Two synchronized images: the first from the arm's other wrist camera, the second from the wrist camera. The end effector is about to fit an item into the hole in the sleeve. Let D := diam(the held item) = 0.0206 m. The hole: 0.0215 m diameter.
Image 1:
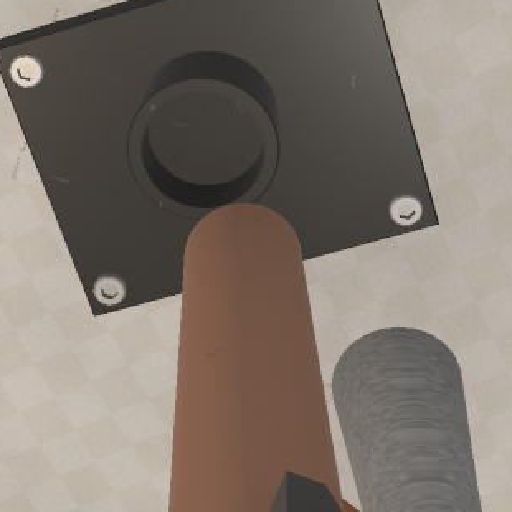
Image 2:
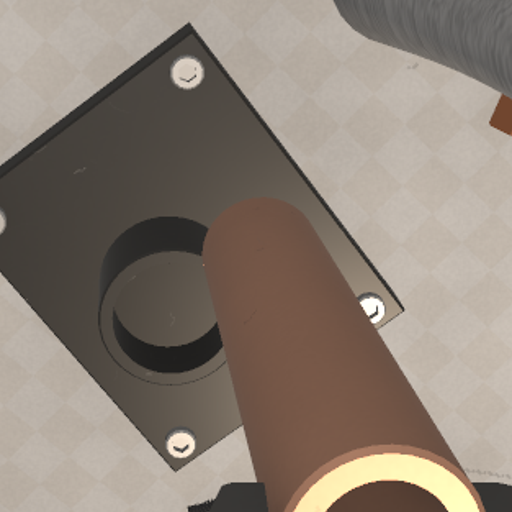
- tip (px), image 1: [242, 256]
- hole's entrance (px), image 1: [203, 150]
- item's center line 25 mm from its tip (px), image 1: [246, 329]
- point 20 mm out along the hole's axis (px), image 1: [195, 194]
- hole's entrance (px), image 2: [172, 318]
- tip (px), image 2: [260, 254]
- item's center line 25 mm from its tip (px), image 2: [282, 305]
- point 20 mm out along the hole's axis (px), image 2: [178, 371]
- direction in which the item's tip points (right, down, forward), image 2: [-0.06, -0.21, 0.98]
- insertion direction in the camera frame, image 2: [-0.06, -0.26, 0.96]
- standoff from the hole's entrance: 0.0025 m
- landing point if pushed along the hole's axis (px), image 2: [258, 248]
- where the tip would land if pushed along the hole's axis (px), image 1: [243, 250]
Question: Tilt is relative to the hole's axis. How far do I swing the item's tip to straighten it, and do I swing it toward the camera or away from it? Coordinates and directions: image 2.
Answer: 3°, toward the camera
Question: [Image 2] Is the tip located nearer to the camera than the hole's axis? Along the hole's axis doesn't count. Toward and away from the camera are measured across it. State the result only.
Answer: yes
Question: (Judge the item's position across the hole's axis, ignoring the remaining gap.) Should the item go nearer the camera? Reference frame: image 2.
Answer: No
